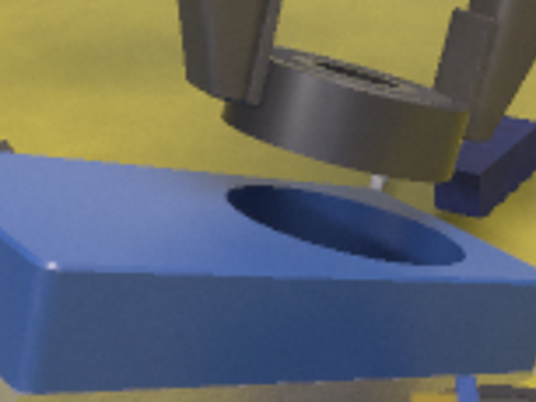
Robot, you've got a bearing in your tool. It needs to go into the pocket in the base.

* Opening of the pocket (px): [347, 223]
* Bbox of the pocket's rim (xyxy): [225, 185, 464, 265]
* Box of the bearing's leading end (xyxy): [221, 111, 450, 182]
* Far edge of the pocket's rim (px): [351, 200]
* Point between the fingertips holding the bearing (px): [347, 116]
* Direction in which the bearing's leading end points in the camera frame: [-0.27, 0.92, 0.27]
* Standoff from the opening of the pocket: 0.0116 m
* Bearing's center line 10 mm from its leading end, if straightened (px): [350, 93]
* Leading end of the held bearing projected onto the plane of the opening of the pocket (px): [323, 205]
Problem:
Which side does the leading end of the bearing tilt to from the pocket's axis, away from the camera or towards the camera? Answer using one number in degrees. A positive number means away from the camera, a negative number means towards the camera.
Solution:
-1
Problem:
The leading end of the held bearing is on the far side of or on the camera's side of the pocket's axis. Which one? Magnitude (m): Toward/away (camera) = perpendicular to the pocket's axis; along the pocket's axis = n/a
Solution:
Hard to tell from this view: probably between 0.0010 m to the far side and 0.0140 m to the far side. I'd look again from closer, or from another side.
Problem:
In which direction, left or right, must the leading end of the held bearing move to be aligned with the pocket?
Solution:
Right
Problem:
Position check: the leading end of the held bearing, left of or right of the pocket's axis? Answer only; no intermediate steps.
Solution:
Left
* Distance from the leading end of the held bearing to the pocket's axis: 0.0114 m
